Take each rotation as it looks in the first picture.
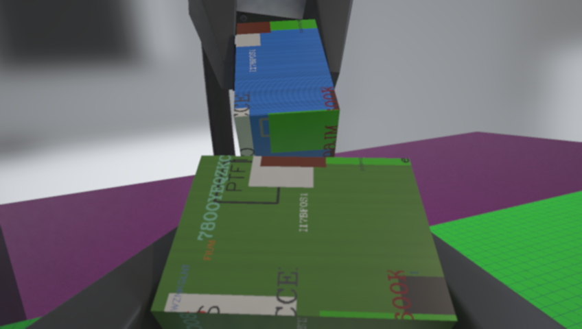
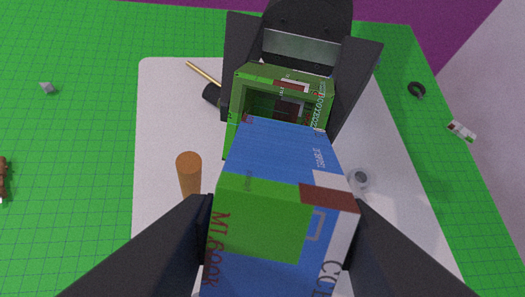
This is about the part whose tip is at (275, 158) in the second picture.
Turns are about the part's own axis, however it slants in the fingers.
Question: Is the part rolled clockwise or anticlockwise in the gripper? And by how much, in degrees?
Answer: 11° anticlockwise
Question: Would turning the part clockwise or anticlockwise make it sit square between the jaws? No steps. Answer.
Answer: clockwise
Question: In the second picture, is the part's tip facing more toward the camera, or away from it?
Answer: away
